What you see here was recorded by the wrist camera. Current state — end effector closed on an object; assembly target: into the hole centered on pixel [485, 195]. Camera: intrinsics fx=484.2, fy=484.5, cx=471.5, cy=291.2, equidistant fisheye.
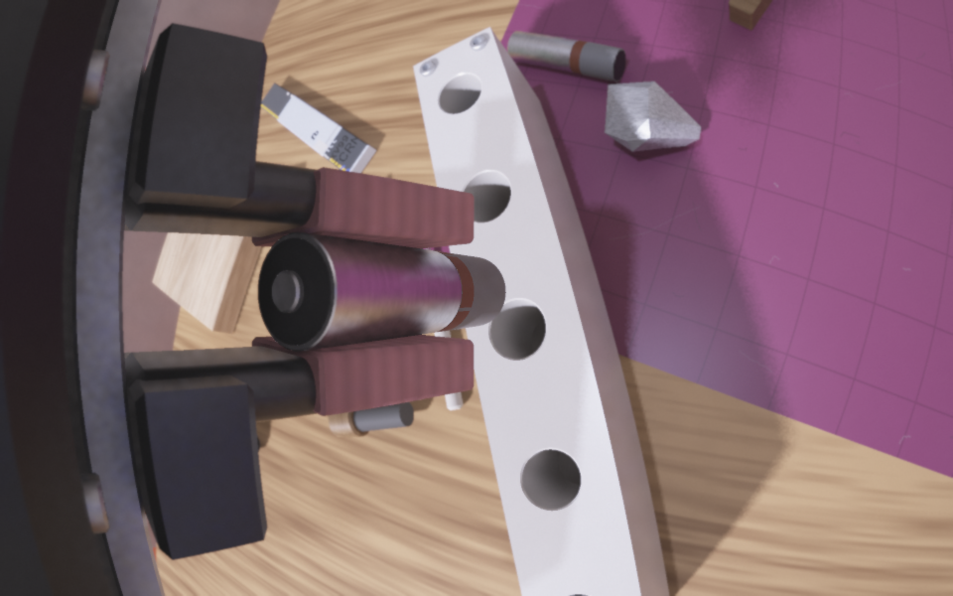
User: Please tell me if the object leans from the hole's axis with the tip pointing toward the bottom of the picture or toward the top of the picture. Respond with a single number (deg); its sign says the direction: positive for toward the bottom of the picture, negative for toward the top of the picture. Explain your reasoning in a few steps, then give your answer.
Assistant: Tip at [474, 291]
50 mm back along its center line: [291, 291]
If it were straight, that would be at [295, 216]
The difference has a component of 73.0 px toward the bottom of the picture
At about 8.02 px/mm, that's 73.0 / 8.02 = 9.1 mm
Its rear end leans asin(9.1 / 50) = 10° that way, so its tip points toward the top of the picture
Answer: -10

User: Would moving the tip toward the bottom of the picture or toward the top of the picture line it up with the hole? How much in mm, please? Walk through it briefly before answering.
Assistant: Tip at [474, 291], hole at [485, 195]
Gap along the axis ≈ 29.1 mm
Pushed straight in, it lands at [523, 312]
Its miss has a component of 121.3 px toward the bottom of the picture
Scale that way ≈ 3.52 px/mm
Offset = 121.3 / 3.52 = 34.5 mm
Answer: 34.5 mm up

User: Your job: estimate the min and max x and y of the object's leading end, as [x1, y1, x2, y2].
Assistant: [444, 257, 506, 325]

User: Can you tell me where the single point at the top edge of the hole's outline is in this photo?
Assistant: [485, 171]

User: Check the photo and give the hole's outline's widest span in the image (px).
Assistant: 54

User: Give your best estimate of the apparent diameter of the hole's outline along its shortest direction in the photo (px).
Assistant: 45

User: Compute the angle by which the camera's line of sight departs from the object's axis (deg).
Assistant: 26

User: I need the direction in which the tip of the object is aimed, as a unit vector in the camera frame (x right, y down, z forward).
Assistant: [0.44, 0.00, 0.90]
